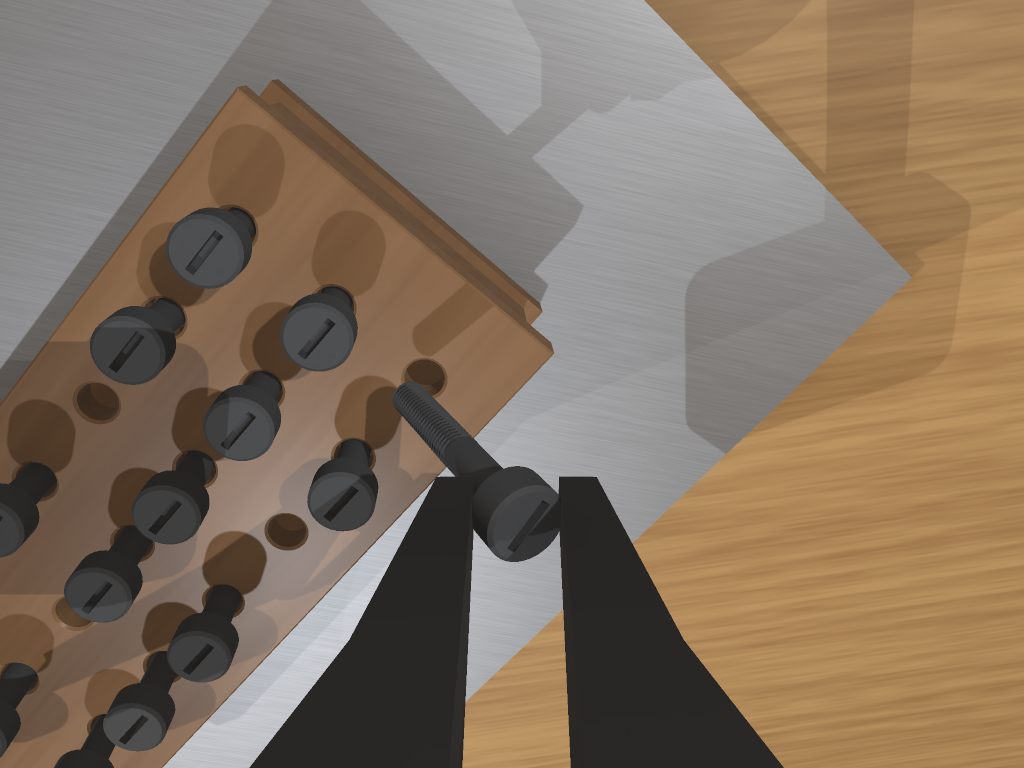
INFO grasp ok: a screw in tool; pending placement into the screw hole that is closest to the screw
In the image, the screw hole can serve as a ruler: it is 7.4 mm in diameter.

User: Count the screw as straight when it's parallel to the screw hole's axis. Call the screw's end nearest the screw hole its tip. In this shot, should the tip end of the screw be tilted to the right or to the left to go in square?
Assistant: It should be tilted to the right.
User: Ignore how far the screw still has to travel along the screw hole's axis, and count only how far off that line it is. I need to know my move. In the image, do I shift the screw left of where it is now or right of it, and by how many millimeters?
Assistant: Right of it, 2.3 mm
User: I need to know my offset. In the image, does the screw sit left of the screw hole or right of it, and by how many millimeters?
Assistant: Left of it, 2.3 mm
